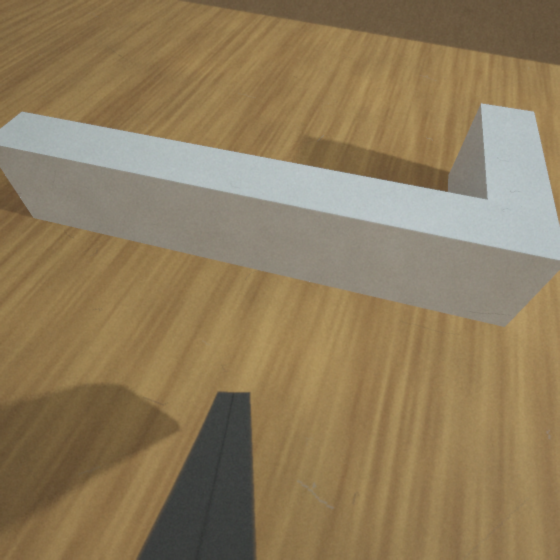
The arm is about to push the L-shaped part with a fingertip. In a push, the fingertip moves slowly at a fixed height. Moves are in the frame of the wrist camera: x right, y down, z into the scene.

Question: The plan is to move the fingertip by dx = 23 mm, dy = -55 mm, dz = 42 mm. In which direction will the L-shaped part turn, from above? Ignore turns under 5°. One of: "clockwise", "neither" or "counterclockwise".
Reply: neither
